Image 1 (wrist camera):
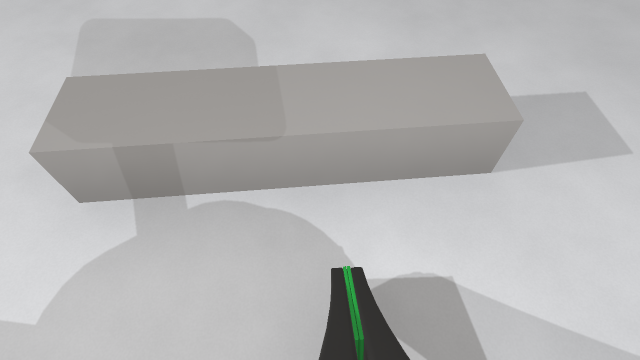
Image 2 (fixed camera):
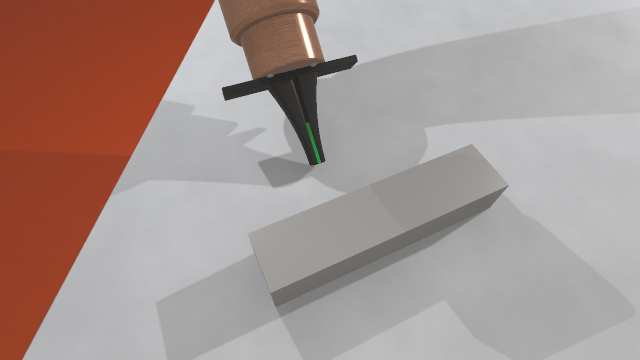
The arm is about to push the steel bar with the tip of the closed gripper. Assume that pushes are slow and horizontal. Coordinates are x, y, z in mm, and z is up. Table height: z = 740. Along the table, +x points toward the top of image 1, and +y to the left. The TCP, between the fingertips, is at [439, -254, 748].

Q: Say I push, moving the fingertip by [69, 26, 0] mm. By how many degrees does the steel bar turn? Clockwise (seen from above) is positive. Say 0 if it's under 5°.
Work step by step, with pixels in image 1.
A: The push goes from [346, 284] to [280, 132].
In image 1, it goes mostly up.
The center of mass is at [286, 126]. Projected to the push's height, it's at [287, 139].
The push's line passes through the center of mass.
Pushing up, through the center of mass, slides it with almost no turn.
Answer: 0
